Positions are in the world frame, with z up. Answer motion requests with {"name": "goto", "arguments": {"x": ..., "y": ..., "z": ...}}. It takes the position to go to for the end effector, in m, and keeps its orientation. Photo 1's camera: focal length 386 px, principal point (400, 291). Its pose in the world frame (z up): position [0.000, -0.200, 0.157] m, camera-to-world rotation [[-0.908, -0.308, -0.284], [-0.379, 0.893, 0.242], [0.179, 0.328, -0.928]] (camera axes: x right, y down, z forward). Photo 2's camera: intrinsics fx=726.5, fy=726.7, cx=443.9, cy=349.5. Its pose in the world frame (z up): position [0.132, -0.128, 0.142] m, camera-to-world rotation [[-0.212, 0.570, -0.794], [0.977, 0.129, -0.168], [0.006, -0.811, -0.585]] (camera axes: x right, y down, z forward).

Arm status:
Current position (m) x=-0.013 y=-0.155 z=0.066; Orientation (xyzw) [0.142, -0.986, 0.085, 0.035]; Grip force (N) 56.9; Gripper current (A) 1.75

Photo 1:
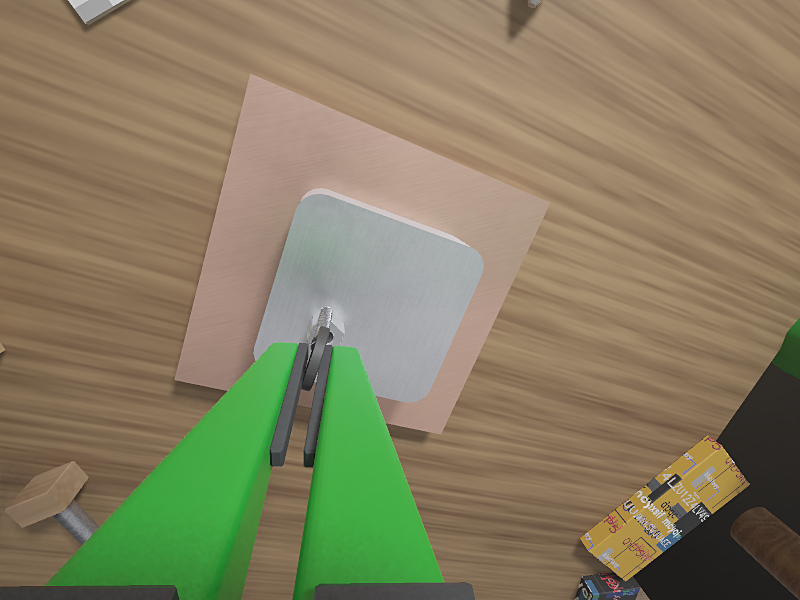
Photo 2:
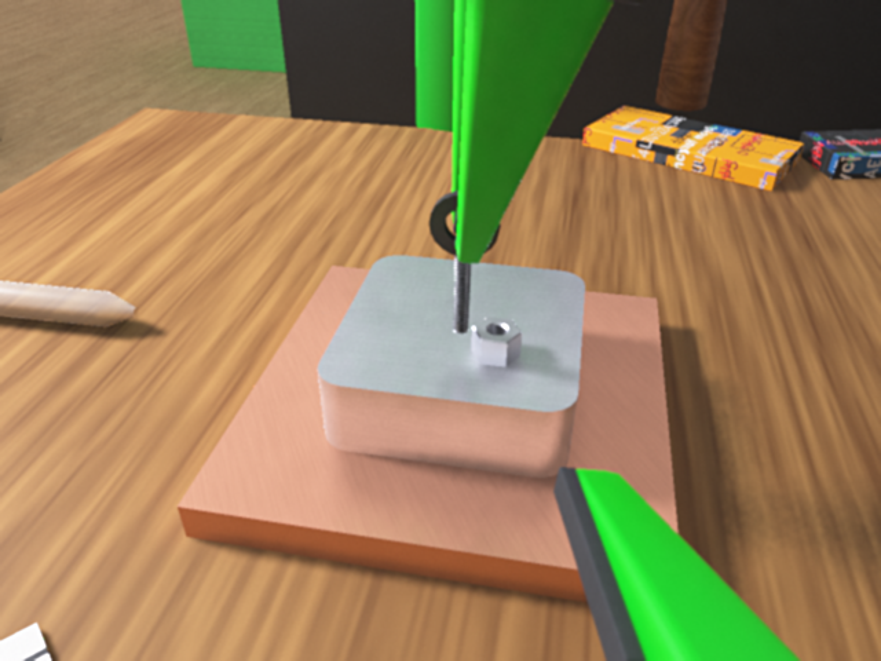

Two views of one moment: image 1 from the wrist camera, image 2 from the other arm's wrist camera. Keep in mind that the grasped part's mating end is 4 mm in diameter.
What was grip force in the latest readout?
56.9 N
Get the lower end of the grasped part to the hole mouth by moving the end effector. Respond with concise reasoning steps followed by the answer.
Now at x=-0.013 y=-0.155 z=0.066
Move by x=-0.003 y=0.009 z=0.000
x: -0.013 - 0.003 = -0.016
y: -0.155 + 0.009 = -0.146
z: 0.066 + 0.000 = 0.066
Final answer: {"name": "goto", "arguments": {"x": -0.016, "y": -0.146, "z": 0.066}}
